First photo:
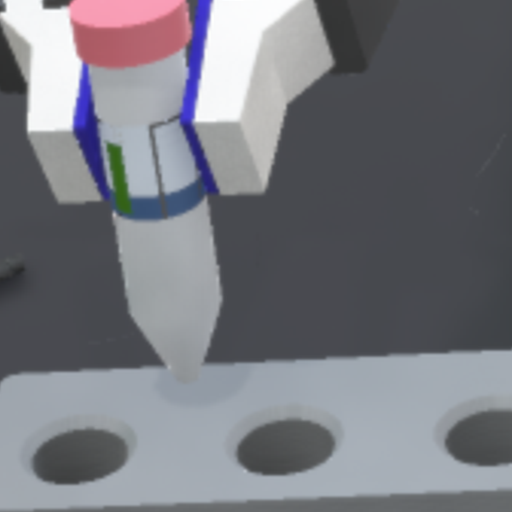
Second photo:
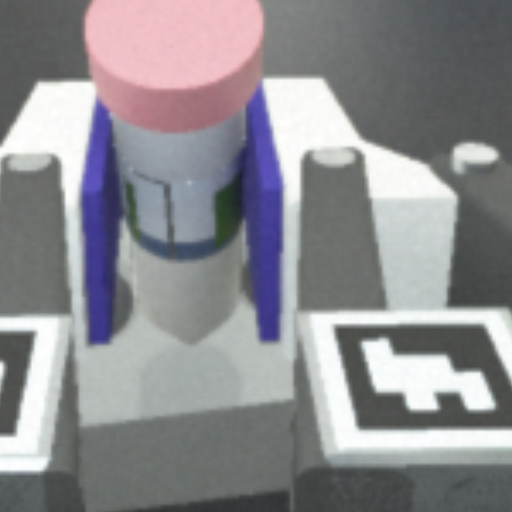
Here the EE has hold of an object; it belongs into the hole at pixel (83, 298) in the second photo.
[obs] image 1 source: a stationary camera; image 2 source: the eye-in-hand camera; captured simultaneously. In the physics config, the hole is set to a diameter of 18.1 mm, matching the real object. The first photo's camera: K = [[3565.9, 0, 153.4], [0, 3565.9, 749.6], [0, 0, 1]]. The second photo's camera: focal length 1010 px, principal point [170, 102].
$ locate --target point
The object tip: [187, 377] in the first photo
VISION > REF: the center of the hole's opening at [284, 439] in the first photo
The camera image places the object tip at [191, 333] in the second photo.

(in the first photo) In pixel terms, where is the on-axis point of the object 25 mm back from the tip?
[168, 257]
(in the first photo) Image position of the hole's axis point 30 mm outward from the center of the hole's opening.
[265, 301]
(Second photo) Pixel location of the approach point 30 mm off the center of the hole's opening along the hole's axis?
[59, 193]
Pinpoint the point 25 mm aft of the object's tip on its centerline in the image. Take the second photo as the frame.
[186, 255]
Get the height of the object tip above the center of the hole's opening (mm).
5.4
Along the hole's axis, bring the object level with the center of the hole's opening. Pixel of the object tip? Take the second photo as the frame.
[192, 350]
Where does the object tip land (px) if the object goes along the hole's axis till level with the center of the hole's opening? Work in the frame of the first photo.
[191, 401]
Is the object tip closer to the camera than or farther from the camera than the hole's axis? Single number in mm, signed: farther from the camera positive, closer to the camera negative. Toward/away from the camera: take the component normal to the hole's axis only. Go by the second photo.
-14.8
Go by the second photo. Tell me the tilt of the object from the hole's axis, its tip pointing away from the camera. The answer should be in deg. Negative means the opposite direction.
4.7
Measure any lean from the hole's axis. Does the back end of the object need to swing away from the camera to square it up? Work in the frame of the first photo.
No
